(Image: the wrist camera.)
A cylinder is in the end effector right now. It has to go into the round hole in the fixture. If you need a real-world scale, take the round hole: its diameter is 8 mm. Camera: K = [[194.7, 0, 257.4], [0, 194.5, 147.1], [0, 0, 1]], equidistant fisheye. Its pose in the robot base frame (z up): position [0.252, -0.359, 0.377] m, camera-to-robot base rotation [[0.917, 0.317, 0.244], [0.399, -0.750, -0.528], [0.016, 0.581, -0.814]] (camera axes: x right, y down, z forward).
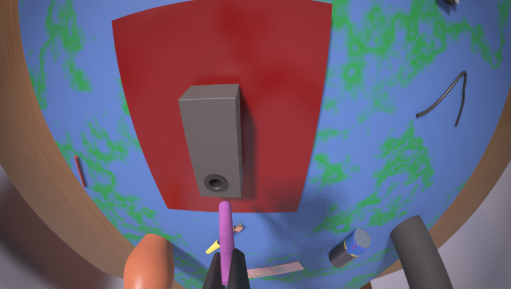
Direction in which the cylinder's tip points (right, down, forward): [-0.15, -0.53, 0.83]
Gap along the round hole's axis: 11.7 mm
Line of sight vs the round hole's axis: 47 degrees

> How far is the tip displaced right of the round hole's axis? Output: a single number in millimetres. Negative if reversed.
+7.4

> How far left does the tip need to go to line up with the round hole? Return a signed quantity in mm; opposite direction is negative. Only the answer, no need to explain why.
+7.4
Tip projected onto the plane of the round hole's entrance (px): [226, 188]

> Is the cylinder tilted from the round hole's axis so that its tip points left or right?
Left
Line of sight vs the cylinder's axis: 48 degrees
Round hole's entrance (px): [215, 184]
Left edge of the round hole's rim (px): [209, 183]

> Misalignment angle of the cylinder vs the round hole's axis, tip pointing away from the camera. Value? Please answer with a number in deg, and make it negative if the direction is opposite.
+5
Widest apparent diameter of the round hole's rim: 12 px
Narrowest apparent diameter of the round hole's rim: 8 px

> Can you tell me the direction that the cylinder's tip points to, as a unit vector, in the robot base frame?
[-0.11, -0.10, -0.99]
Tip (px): [224, 202]

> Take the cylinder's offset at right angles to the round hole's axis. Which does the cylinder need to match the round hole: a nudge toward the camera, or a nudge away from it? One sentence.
It needs a nudge toward the camera.

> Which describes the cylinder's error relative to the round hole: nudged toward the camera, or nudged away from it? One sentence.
It's nudged away from the camera.
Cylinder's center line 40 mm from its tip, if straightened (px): [217, 265]

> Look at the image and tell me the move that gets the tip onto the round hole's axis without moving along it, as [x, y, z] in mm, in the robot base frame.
[-7.6, 0.4, 0.0]

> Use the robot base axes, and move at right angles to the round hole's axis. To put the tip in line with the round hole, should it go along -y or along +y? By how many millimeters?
+y, 0.4 mm
